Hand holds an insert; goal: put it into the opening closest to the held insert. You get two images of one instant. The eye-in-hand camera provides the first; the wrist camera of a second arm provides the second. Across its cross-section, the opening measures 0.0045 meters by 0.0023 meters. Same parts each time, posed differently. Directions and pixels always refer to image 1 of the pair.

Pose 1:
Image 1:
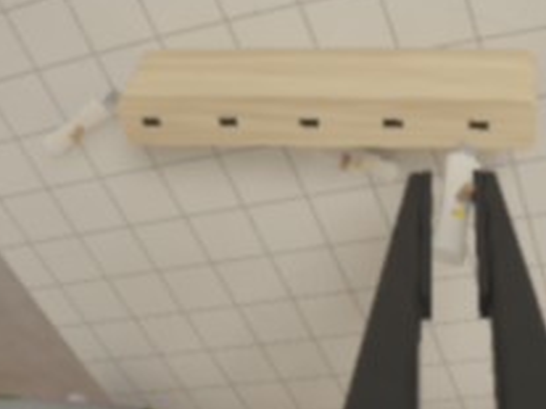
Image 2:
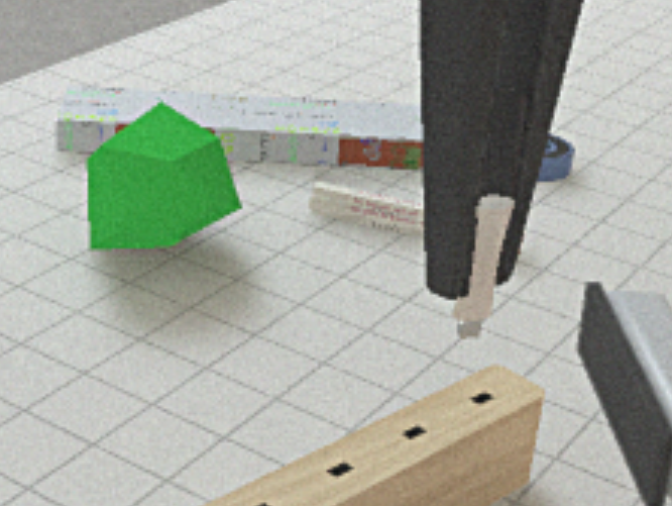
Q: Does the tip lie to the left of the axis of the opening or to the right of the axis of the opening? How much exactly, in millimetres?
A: 2 mm left
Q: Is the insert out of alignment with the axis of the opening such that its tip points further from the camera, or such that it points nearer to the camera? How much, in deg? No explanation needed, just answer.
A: 6.4° nearer
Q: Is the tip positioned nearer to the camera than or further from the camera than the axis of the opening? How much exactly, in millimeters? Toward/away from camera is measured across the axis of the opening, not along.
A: 4 mm nearer
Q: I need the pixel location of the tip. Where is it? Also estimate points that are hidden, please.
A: [467, 145]
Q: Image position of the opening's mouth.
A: [478, 125]

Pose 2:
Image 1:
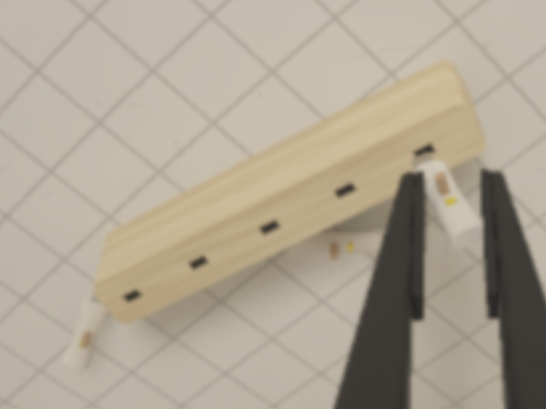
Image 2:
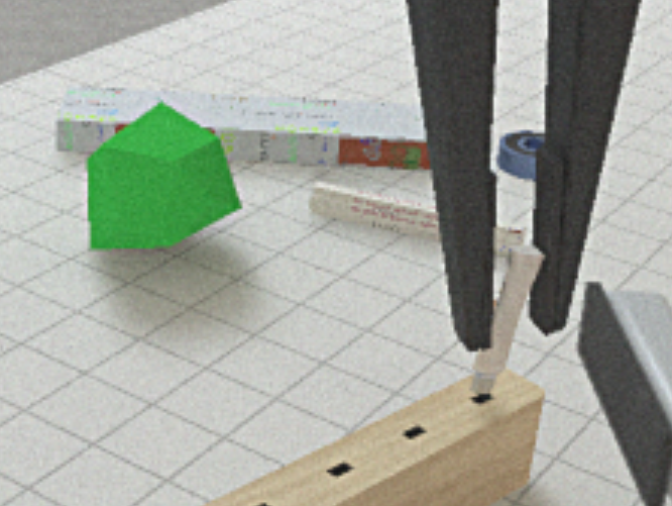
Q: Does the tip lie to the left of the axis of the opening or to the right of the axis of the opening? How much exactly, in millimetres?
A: 1 mm left
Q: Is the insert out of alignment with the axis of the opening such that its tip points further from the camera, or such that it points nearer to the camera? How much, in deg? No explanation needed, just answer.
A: 0.0°
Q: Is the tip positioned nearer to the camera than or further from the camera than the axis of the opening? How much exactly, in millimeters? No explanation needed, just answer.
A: 0 mm
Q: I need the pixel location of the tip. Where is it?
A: [420, 159]
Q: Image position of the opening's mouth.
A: [424, 151]

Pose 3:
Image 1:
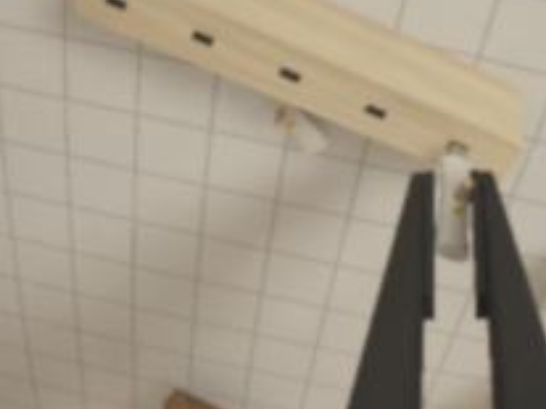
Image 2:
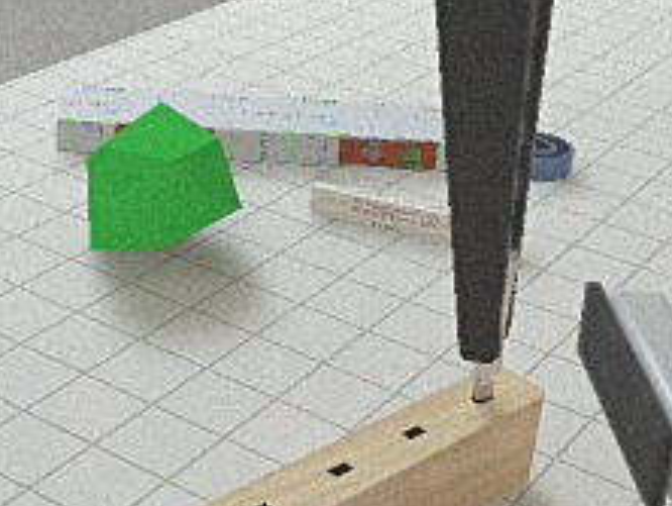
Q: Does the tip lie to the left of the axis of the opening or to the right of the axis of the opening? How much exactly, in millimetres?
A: 0 mm
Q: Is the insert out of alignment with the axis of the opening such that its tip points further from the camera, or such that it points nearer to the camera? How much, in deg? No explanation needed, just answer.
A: 0.0°
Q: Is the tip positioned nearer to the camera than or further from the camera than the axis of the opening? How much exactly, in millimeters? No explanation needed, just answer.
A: 0 mm
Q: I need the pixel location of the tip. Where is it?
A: [457, 149]
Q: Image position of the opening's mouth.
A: [457, 147]

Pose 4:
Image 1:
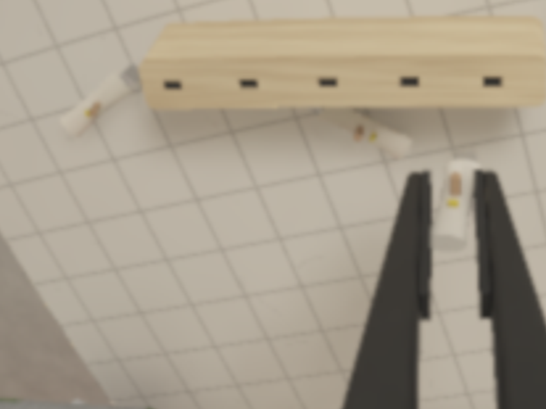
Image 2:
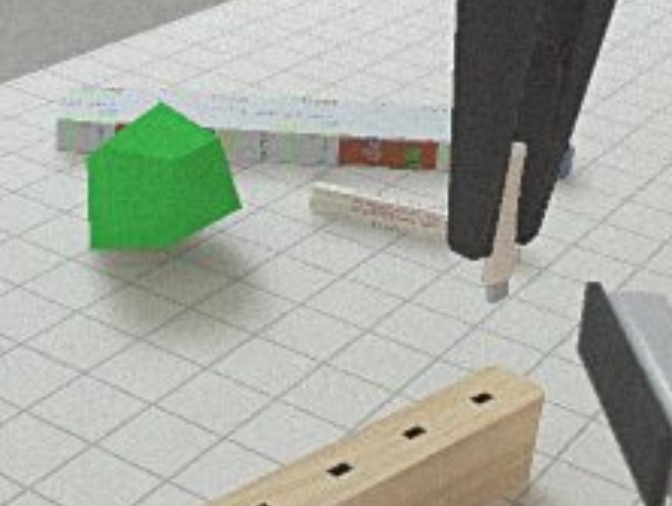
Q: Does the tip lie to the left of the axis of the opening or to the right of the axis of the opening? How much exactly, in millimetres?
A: 6 mm left
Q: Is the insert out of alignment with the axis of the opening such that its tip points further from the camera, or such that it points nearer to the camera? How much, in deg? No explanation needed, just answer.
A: 0.0°
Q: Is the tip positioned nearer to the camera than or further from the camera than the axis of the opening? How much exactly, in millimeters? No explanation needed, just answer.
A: 4 mm further
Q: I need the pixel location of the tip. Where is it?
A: [466, 154]
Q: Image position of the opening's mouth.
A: [492, 81]
